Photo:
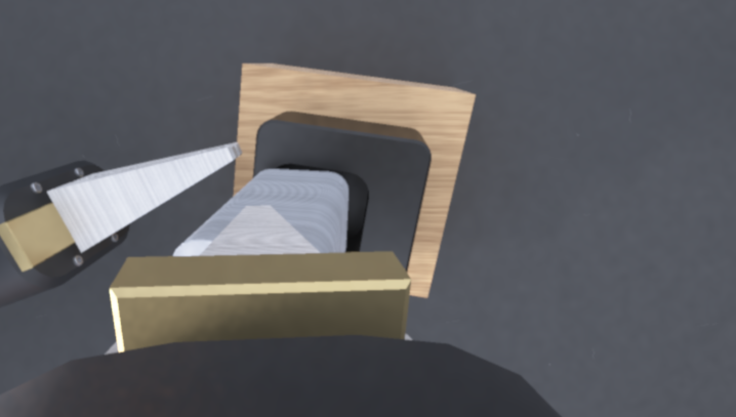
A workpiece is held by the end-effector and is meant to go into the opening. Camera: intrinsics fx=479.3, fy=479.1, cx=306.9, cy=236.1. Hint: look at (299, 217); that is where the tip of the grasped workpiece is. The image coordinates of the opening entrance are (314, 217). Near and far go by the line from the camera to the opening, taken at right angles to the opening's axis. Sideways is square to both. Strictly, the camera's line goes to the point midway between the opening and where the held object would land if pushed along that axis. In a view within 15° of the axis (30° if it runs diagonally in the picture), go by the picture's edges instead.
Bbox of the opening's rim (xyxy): [260, 160, 372, 271]
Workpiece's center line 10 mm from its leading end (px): (295, 224)
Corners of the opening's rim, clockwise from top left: (269, 160), (372, 175), (356, 271), (260, 255)
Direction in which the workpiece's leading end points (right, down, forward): [0.14, -0.34, 0.93]
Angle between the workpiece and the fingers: 14°
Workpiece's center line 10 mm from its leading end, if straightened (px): (295, 224)
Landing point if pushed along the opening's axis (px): (302, 212)
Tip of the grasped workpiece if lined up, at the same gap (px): (312, 222)
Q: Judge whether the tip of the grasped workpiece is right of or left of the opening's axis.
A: Left
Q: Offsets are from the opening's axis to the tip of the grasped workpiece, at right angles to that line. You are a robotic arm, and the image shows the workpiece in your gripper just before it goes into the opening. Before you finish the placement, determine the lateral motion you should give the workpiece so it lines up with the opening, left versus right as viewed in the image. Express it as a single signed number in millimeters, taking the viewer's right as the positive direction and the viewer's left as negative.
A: +5.6 mm
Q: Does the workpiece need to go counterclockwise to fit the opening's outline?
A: No
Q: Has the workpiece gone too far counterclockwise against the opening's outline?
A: Yes
